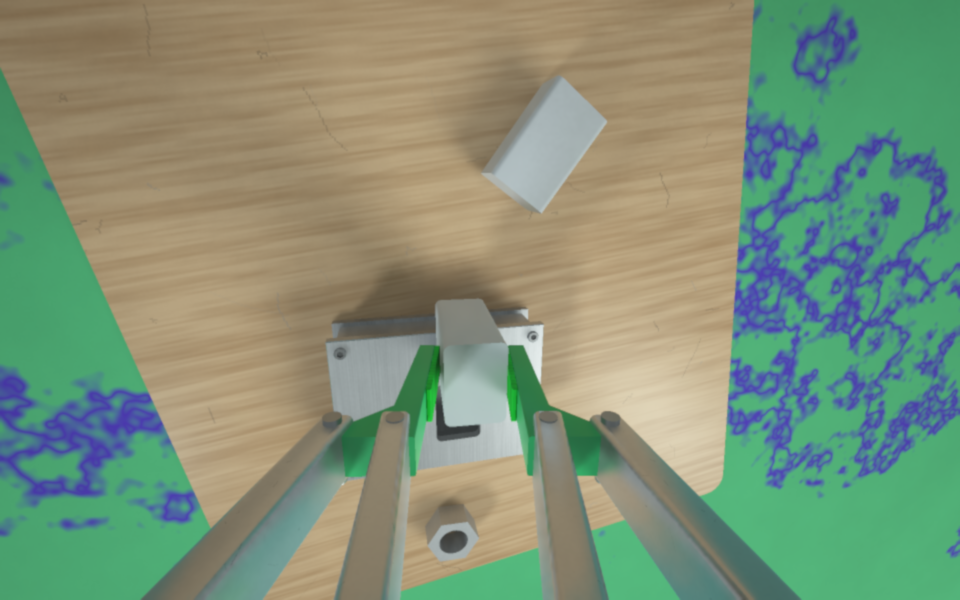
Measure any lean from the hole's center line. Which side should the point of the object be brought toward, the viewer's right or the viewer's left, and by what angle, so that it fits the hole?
The viewer's left, 3.8°
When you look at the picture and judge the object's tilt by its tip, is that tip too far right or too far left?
The tip is too far right.
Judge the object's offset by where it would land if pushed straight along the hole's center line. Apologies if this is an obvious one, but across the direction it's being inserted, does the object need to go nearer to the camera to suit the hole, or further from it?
further
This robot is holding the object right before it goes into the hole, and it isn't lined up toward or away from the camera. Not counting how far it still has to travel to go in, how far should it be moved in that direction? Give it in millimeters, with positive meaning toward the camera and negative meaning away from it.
-40 mm
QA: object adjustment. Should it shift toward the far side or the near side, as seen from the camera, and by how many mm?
Far side, 40 mm
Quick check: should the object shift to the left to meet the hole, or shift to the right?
It should shift to the left.
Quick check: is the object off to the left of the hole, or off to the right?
It's off to the right.
